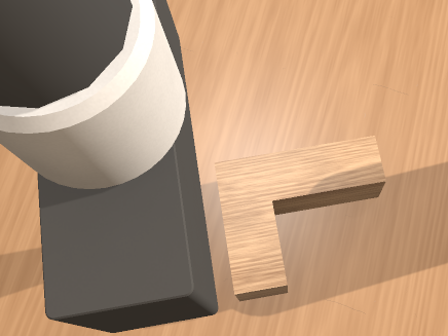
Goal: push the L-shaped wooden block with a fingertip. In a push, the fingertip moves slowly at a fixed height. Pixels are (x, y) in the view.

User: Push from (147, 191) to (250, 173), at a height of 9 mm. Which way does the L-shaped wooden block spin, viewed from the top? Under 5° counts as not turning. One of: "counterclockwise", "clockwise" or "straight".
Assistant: clockwise
